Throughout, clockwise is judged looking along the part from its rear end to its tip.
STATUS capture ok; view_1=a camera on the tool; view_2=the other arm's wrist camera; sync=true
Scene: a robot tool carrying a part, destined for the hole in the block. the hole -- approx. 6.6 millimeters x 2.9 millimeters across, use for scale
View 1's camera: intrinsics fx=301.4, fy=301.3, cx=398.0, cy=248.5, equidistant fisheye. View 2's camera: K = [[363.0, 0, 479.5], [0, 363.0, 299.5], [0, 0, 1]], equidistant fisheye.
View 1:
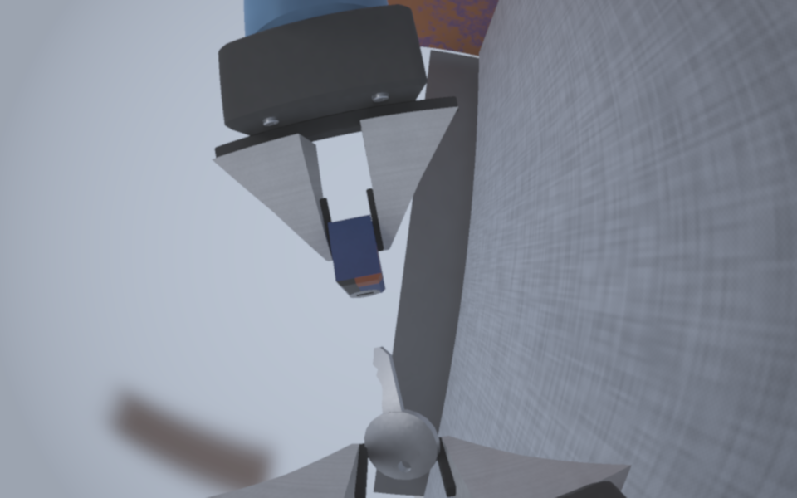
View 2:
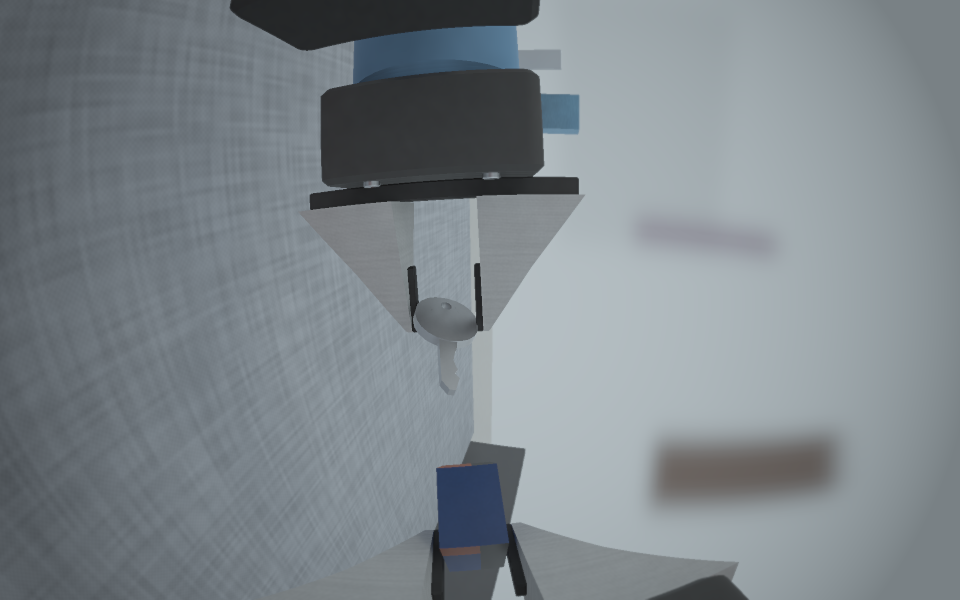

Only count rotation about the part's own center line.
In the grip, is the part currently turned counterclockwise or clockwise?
counterclockwise

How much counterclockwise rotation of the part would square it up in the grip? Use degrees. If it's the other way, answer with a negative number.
-22
